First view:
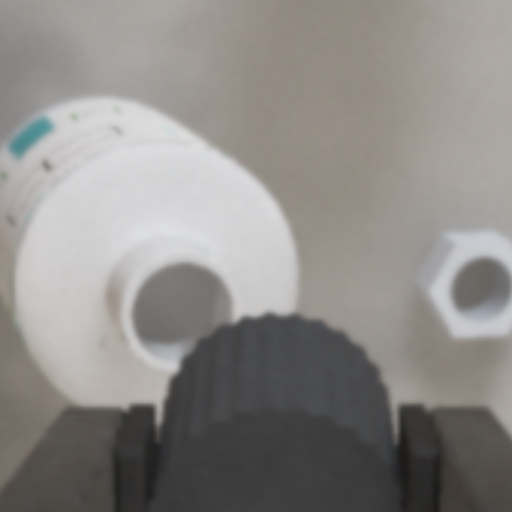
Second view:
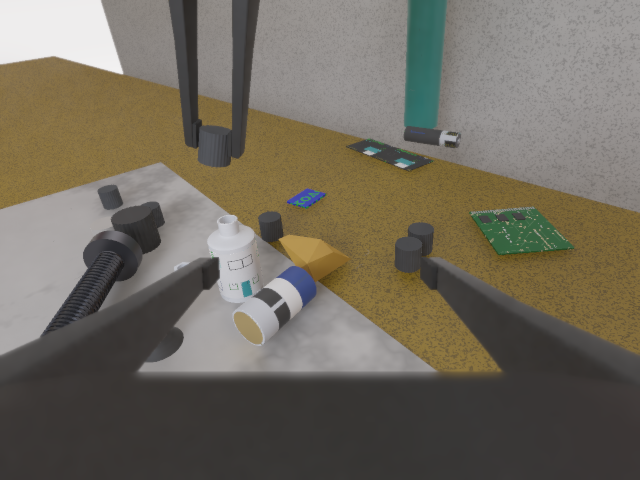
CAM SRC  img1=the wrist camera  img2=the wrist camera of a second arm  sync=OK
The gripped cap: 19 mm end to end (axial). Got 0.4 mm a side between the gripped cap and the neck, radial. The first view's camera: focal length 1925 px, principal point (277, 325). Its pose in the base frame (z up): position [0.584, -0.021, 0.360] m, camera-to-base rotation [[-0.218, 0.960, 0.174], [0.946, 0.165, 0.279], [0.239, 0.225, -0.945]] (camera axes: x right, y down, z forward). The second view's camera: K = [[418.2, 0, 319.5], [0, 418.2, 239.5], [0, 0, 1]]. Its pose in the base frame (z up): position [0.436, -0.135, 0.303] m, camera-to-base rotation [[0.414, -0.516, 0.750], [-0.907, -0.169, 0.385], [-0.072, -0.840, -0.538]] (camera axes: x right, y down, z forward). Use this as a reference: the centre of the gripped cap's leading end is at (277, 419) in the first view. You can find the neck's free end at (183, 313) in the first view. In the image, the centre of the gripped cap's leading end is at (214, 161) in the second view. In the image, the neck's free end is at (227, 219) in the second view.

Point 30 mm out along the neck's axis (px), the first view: (250, 389)
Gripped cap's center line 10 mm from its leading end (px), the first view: (277, 472)
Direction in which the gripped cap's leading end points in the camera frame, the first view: [0.00, -0.37, 0.93]
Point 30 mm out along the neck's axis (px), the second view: (217, 176)
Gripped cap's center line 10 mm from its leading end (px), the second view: (215, 145)
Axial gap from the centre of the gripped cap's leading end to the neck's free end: 39.2 mm
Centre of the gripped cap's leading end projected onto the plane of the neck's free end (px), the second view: (227, 219)
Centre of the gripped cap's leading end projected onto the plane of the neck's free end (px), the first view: (184, 313)

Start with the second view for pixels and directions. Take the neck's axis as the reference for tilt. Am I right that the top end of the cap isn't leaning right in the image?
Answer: No

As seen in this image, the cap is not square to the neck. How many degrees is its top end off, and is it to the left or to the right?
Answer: 16 degrees, to the right
